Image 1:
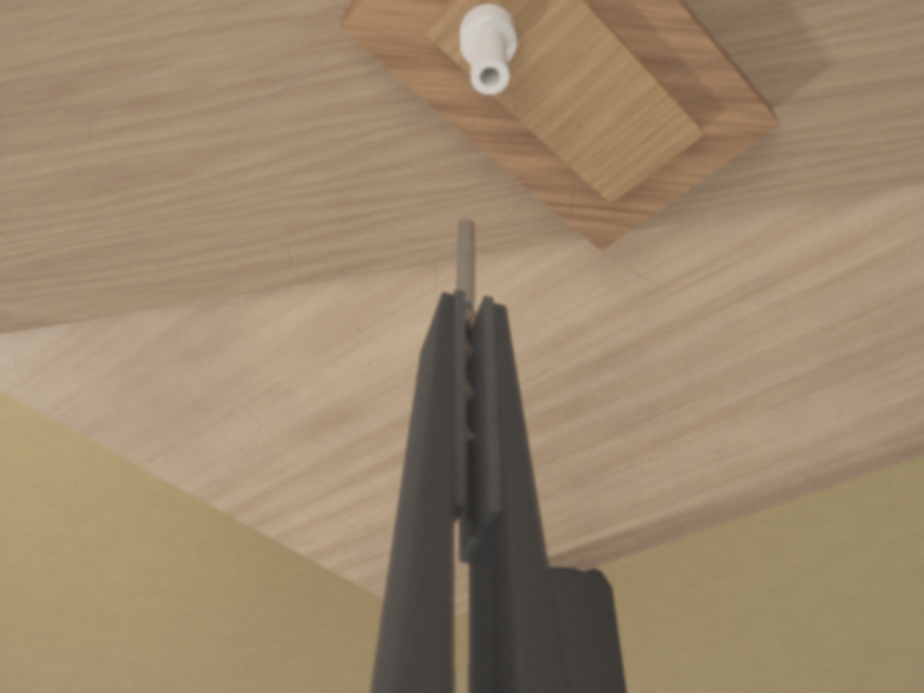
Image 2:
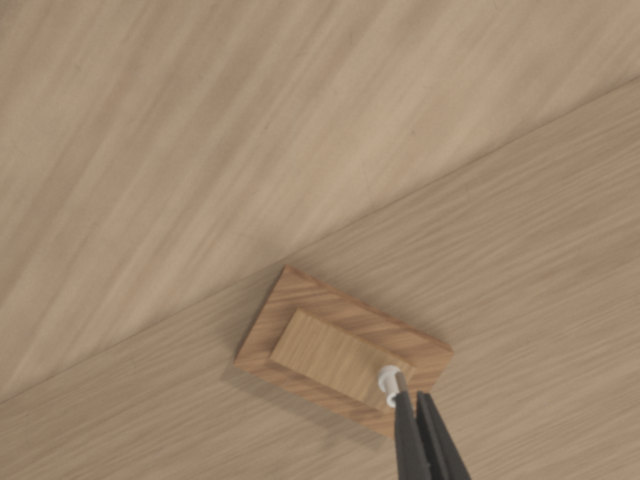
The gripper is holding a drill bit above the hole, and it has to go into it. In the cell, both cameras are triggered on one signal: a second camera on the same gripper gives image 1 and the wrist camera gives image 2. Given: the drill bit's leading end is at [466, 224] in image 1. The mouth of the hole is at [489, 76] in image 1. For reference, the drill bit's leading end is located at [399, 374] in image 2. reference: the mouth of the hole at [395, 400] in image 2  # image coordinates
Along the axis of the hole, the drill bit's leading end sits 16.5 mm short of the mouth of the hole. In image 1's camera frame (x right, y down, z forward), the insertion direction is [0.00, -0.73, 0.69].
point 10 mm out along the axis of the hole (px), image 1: [491, 105]
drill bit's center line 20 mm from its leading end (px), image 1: [465, 297]
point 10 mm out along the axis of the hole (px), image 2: [398, 414]
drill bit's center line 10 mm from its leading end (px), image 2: [403, 389]
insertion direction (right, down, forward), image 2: [0.00, -0.29, 0.96]
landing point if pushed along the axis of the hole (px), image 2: [393, 353]
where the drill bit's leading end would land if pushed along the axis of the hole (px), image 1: [466, 174]

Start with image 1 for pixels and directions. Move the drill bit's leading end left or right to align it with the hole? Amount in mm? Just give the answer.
right, 5.0 mm

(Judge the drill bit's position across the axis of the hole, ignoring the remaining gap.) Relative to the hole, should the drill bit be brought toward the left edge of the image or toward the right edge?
It should be brought toward the right edge.

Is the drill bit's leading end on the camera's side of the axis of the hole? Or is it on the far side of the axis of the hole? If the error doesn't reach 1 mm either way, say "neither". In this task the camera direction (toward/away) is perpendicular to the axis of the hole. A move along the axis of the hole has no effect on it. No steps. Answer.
far side

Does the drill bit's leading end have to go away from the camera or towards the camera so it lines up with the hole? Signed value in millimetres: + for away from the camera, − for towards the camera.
-20.8

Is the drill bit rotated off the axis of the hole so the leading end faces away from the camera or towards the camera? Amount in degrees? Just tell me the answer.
0°

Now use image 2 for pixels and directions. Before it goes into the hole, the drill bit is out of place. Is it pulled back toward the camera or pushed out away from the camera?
Pulled back

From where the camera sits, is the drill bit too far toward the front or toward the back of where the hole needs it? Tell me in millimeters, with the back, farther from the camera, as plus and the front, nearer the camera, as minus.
-21.1 mm

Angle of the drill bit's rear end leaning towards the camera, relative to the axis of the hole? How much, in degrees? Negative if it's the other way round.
0
